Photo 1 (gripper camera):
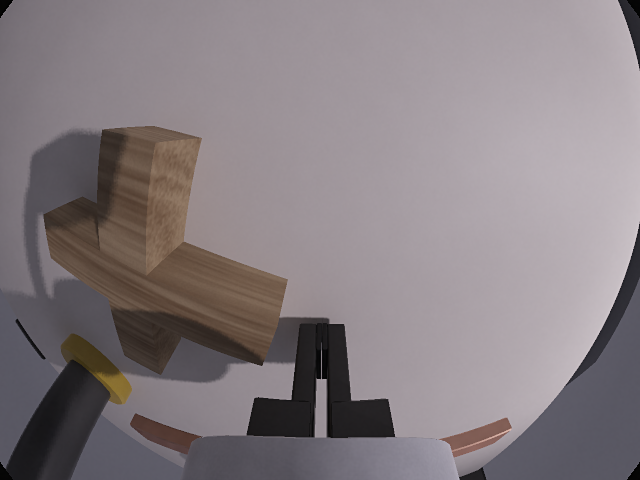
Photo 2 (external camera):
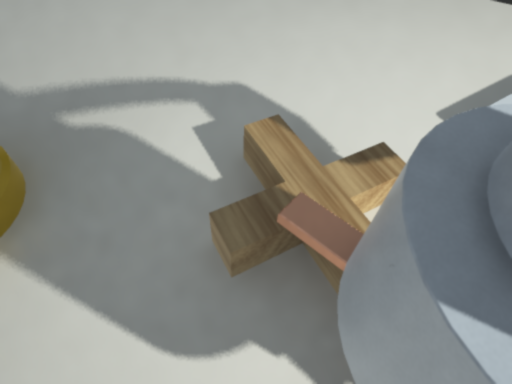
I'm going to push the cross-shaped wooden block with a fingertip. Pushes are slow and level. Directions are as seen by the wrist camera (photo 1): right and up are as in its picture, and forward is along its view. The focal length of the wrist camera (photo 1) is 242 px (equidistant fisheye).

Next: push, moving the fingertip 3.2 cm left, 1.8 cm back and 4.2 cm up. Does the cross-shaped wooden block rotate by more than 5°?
Yes

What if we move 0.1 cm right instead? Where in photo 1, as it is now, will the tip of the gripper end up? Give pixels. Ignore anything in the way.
(324, 339)
